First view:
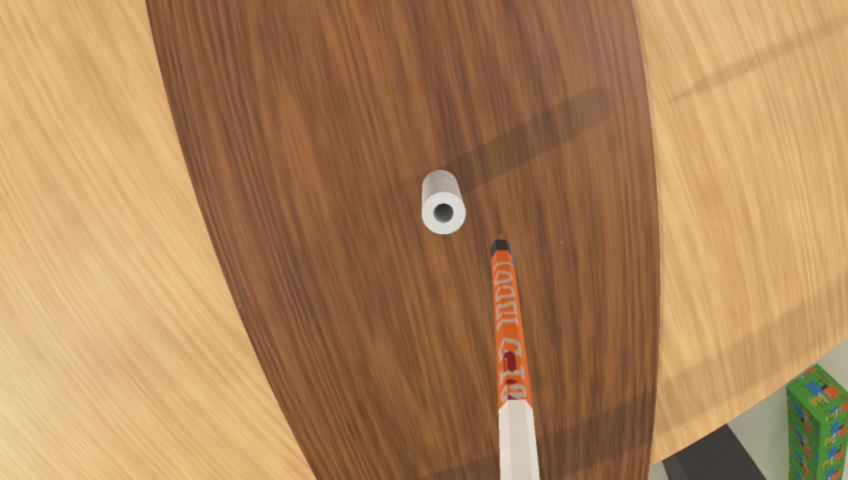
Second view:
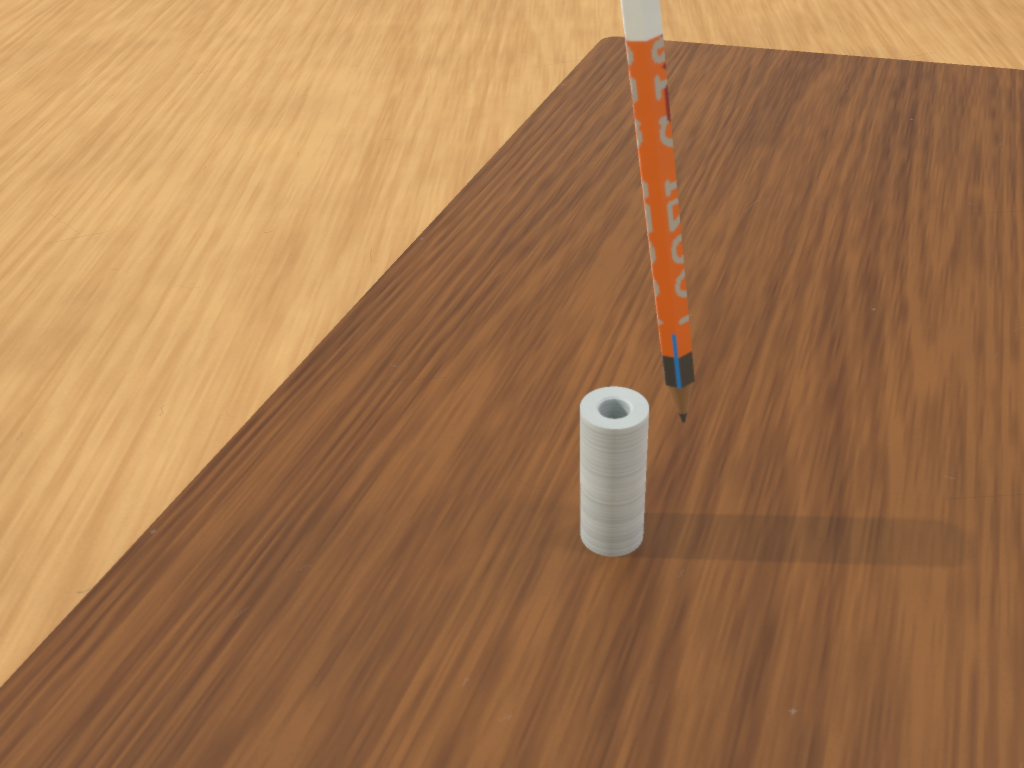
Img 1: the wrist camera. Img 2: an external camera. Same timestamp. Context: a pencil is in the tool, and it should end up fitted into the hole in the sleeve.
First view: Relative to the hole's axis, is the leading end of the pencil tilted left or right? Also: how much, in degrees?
7 degrees right
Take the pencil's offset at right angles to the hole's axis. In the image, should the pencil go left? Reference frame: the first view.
Yes
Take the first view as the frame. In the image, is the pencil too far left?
No
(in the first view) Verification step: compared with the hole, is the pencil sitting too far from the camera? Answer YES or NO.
YES
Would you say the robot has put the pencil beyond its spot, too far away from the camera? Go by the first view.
Yes
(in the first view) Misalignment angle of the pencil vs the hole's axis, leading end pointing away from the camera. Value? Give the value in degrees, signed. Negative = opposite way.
-4
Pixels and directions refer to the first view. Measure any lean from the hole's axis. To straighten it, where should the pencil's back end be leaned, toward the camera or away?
It should be leaned toward the camera.
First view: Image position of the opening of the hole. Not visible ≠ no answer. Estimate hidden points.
[443, 213]
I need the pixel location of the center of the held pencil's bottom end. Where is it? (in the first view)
[499, 232]
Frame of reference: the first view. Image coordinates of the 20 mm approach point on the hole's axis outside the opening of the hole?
[446, 229]
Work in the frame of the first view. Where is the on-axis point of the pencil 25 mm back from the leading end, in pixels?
[502, 263]
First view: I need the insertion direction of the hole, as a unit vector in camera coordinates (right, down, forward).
[0.00, -0.34, 0.94]
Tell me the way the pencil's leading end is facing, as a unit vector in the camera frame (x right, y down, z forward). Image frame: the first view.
[0.10, -0.43, 0.90]
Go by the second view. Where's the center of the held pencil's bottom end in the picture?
[683, 421]
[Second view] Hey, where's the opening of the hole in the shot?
[614, 407]
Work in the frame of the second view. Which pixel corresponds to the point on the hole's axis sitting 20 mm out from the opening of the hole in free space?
[615, 340]
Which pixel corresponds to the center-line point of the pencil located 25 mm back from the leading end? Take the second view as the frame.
[674, 335]
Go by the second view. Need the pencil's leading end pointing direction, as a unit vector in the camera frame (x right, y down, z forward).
[0.18, 0.77, 0.62]
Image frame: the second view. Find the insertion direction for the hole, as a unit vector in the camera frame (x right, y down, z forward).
[0.04, 0.80, 0.60]
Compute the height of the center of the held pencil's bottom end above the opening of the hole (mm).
7.6
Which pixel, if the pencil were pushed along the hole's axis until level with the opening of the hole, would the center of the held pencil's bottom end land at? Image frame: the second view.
[681, 446]
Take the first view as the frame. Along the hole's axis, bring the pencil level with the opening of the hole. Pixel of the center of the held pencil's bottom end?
[496, 226]
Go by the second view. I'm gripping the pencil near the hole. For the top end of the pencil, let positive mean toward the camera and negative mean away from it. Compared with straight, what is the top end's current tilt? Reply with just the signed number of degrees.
3
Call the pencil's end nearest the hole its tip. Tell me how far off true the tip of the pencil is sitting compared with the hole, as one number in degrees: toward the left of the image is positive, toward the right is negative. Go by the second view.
-8°
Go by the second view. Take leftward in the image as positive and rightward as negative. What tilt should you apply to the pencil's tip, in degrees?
8°
